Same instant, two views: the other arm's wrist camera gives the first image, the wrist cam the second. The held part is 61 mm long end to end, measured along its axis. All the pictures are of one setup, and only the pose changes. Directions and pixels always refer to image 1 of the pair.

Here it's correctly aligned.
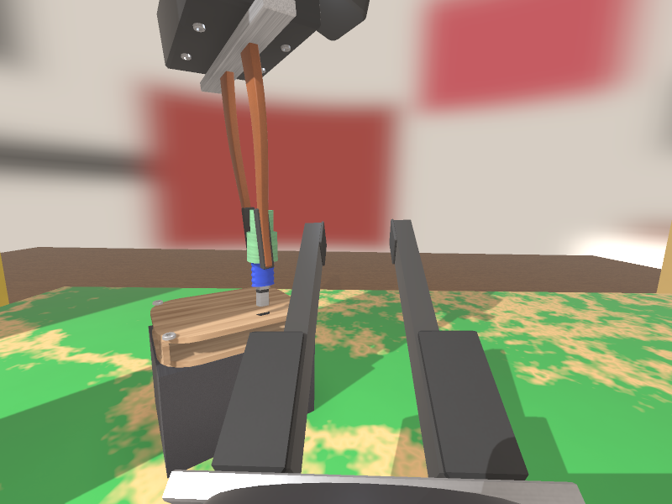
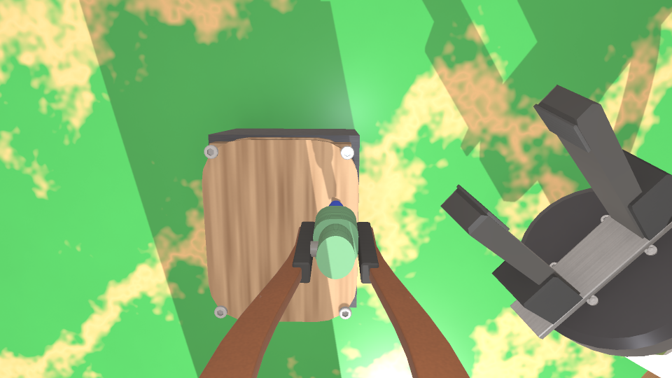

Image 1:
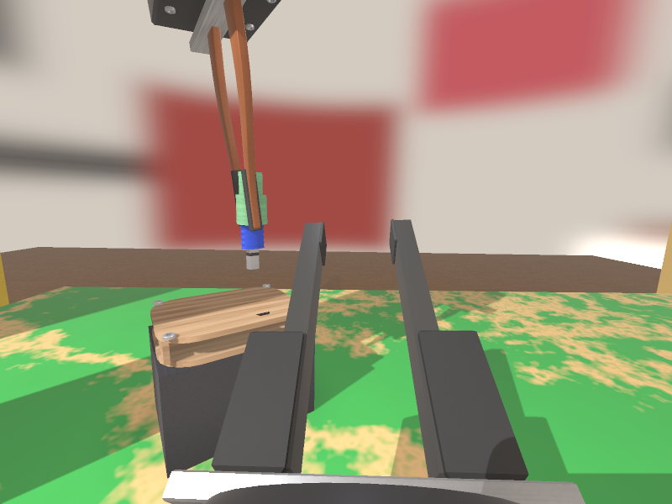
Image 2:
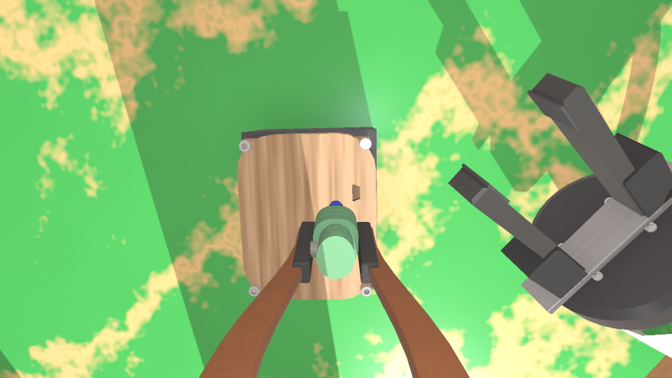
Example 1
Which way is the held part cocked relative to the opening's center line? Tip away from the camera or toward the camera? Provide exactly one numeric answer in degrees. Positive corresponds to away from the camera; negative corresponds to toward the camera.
3
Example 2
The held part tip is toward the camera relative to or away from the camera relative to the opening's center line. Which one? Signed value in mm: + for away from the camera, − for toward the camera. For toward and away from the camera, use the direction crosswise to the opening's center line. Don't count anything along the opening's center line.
7.9
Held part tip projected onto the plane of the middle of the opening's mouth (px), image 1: (255, 310)

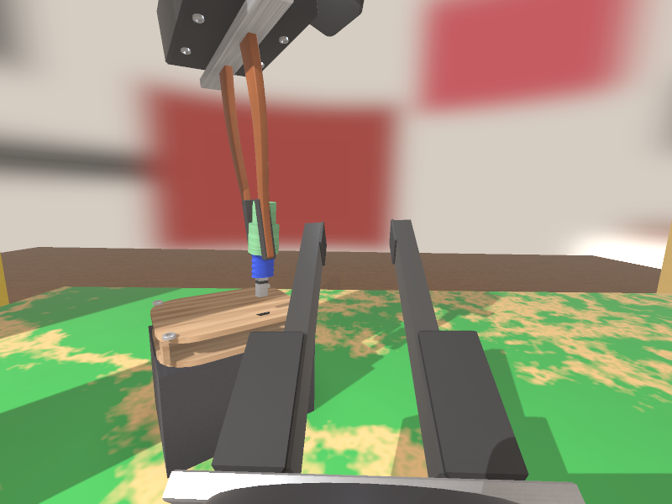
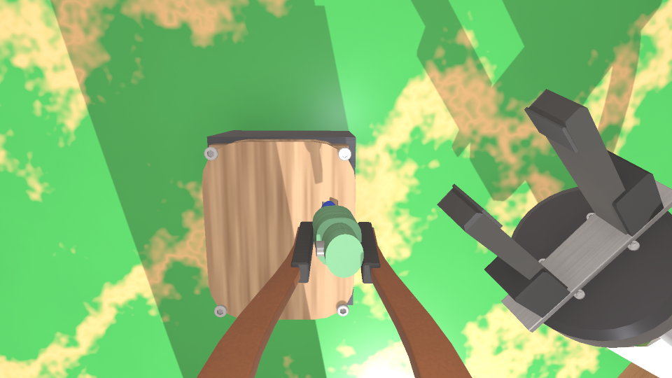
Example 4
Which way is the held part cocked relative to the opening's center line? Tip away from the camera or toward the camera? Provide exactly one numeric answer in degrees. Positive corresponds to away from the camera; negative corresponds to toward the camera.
5
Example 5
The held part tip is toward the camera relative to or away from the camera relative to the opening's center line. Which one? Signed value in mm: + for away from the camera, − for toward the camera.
3.9
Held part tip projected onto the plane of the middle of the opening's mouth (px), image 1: (262, 311)

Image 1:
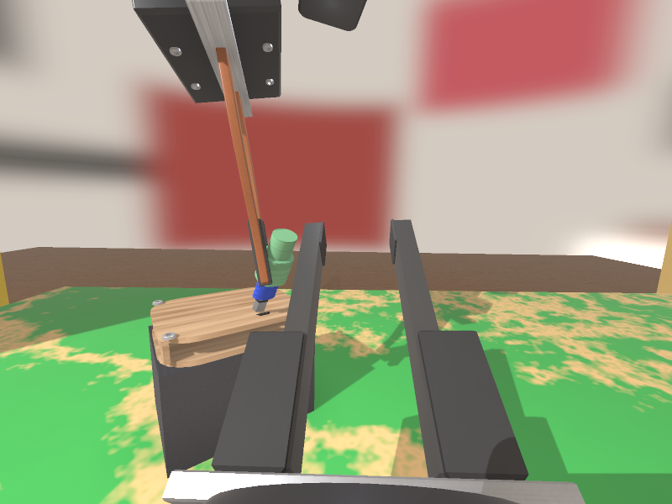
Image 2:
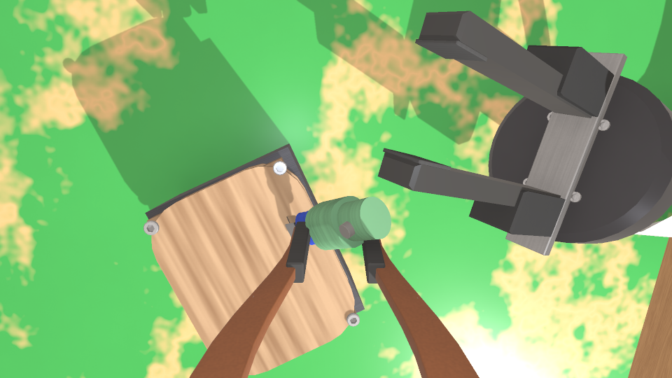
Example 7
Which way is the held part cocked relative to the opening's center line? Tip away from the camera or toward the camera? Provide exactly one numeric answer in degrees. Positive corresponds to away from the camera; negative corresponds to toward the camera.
29
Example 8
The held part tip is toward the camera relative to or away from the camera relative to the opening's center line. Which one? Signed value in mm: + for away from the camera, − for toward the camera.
1.4
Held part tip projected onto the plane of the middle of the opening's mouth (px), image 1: (259, 313)

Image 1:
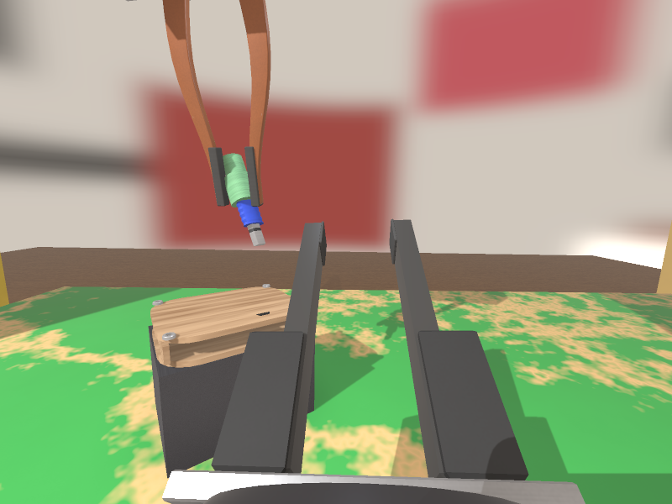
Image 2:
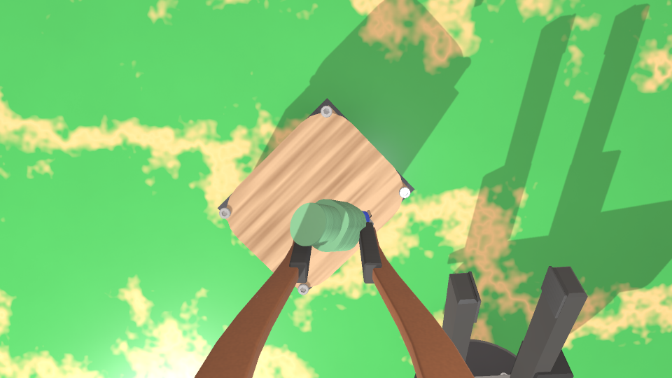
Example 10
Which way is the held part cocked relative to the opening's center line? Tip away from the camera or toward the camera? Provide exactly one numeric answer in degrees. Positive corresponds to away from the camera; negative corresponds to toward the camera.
-21
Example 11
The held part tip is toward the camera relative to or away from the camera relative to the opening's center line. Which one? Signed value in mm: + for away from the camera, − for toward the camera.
4.0
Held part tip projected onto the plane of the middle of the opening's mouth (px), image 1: (262, 311)

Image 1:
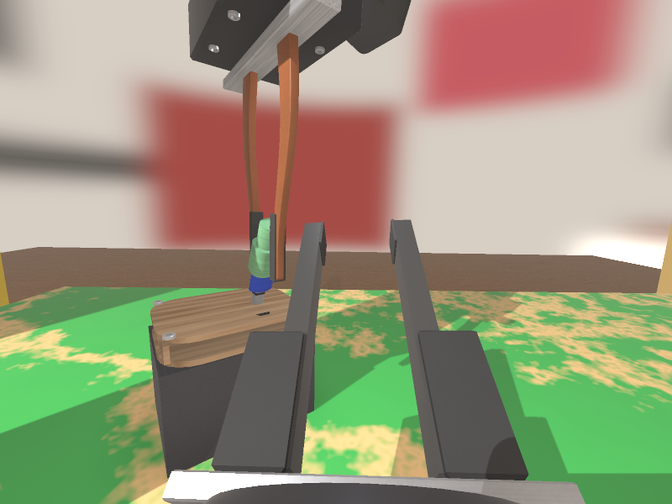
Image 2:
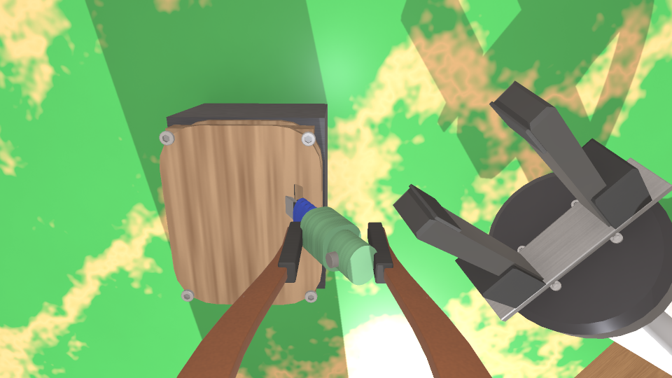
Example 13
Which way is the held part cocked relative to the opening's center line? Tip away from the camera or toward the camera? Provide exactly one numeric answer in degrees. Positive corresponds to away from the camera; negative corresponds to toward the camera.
28
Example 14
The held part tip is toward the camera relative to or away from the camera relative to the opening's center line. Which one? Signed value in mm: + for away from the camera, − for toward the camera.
2.5
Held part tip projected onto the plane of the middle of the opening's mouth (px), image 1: (257, 312)
